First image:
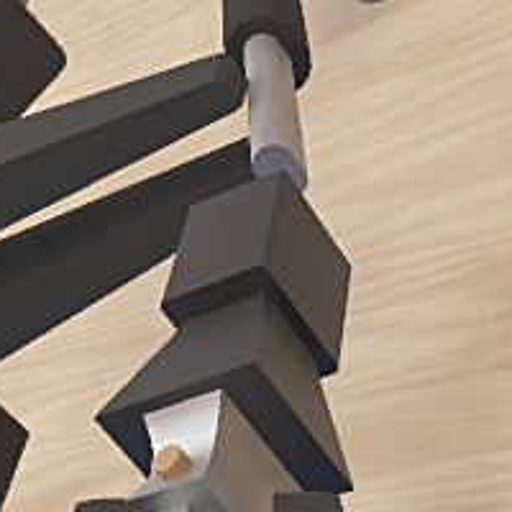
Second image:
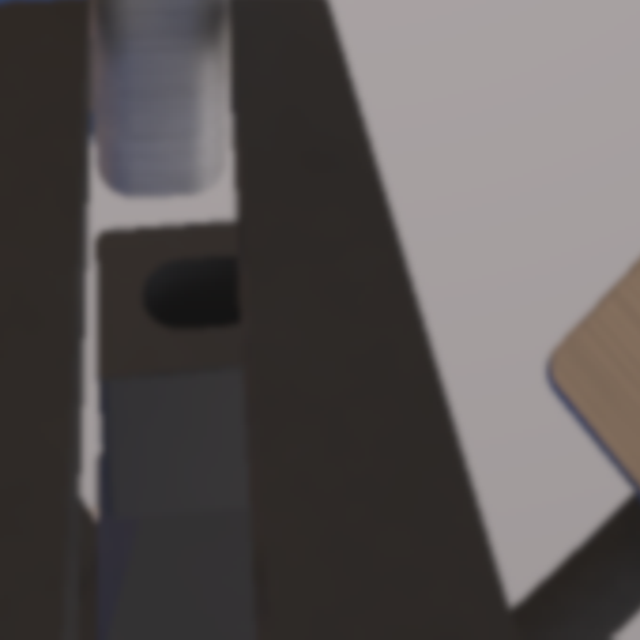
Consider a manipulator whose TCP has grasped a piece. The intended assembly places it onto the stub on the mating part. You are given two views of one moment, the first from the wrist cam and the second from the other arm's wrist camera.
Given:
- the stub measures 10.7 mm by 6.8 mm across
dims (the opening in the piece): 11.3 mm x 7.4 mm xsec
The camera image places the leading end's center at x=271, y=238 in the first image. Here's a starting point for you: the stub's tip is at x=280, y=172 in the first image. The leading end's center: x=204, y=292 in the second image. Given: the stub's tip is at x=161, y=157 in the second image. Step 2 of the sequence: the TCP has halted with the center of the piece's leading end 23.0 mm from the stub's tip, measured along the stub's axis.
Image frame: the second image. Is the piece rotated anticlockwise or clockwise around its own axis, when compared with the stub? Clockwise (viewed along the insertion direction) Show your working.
Across its leading end, its midline runs from x=95, y=300 to x=312, y=283
Matched to the stub, that would run from x=95, y=297 to x=313, y=286
So it's rolled about 2° clockwise
=> Clockwise

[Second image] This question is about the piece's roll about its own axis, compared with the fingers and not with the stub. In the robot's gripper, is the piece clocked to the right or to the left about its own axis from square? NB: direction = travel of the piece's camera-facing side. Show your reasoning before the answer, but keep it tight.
Across its leading end, its midline runs from x=95, y=300 to x=312, y=283
Square in the fingers, that would run from x=113, y=351 to x=290, y=236
So it's rolled about 32° to the left
=> Left

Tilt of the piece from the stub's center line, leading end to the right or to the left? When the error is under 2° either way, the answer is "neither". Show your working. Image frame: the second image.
Leading end at x=204, y=292
50 mm back along its center line: x=208, y=609
If it were straight, that would be at x=200, y=507
The difference has a component of 8.5 px to the right
At about 9.5 px/mm, that's 8.5 / 9.5 = 0.9 mm
Its rear end leans asin(0.9 / 50) = 1° that way, so its leading end points to the left
=> neither

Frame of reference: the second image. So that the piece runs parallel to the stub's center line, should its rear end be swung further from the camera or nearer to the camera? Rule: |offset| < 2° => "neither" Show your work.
Leading end at x=204, y=292
50 mm back along its center line: x=208, y=609
If it were straight, that would be at x=200, y=507
The difference has a component of 106.4 px nearer to the camera
At about 10.33 px/mm, that's 106.4 / 10.33 = 10.3 mm
Its rear end leans asin(10.3 / 50) = 12° that way, so its leading end points further from the camera
=> Further

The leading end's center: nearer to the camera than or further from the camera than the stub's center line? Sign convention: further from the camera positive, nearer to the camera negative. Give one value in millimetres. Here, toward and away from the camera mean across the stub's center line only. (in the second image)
-0.4

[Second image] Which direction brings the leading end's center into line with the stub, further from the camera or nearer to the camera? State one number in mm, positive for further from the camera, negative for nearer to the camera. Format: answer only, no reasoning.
0.4

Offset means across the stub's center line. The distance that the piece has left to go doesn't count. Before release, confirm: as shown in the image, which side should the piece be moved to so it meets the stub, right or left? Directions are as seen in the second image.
Left

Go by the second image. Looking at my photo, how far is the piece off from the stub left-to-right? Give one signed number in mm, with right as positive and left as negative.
+3.7 mm
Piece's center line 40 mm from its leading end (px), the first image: x=223, y=460
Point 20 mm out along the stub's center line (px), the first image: x=287, y=243
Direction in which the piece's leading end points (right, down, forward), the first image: [0.10, -0.57, 0.82]
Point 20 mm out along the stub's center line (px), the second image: x=163, y=273
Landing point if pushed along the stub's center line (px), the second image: x=207, y=161
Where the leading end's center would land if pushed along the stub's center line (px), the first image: x=264, y=157

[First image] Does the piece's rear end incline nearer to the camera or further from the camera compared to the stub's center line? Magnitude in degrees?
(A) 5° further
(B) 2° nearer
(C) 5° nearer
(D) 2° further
A
